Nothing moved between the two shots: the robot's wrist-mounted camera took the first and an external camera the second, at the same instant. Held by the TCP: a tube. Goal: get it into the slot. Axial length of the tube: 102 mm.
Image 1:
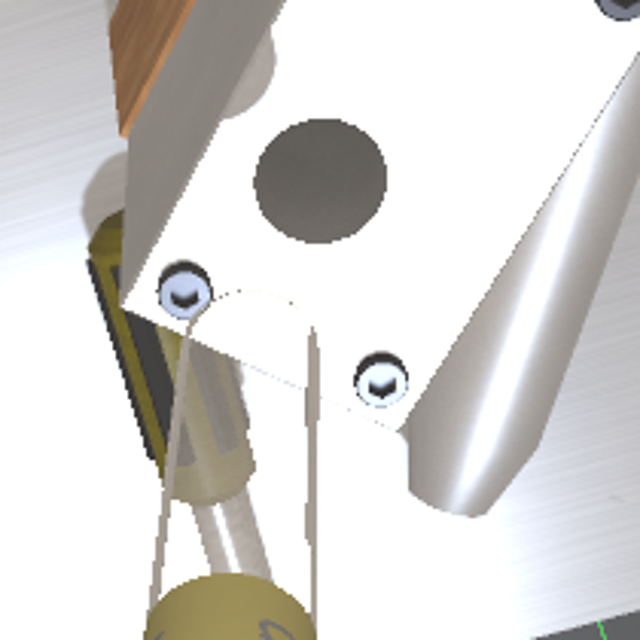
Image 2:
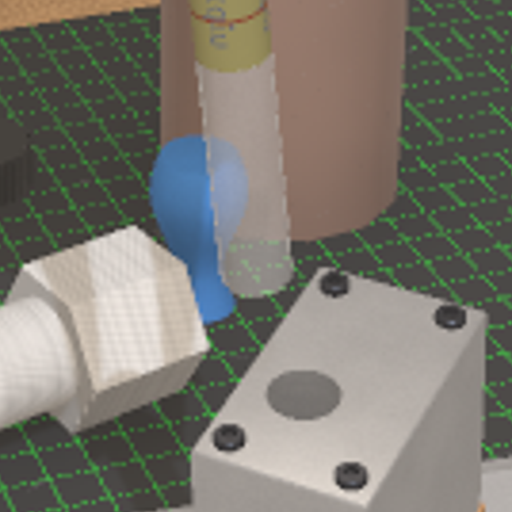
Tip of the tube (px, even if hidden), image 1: [250, 347]
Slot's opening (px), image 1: [320, 182]
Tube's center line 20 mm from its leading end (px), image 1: [243, 450]
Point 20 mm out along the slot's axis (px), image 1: [331, 260]
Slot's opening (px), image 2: [303, 394]
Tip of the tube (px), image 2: [257, 277]
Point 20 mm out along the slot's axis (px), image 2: [302, 314]
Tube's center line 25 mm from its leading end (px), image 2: [245, 168]
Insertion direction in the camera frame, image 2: [0.07, 0.84, 0.54]
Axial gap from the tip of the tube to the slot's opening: 32.1 mm
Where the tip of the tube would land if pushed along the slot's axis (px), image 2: [261, 408]
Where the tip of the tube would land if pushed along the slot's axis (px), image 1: [242, 213]
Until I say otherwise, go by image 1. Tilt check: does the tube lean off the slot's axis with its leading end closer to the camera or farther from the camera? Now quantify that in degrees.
1 degree farther
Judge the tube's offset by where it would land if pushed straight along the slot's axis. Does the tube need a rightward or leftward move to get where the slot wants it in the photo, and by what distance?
Rightward, 8.7 mm
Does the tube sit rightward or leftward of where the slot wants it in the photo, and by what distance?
Leftward, 8.7 mm
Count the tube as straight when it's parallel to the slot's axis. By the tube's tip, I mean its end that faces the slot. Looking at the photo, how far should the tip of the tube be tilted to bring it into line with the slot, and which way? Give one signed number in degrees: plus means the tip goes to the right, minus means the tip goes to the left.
-3°
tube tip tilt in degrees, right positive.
3
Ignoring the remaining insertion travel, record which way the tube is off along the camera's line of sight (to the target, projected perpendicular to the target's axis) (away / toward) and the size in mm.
Away, 2.6 mm
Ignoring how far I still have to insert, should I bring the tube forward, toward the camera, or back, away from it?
I should bring it forward.
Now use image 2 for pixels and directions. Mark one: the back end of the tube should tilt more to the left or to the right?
right
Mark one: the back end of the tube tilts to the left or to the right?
left
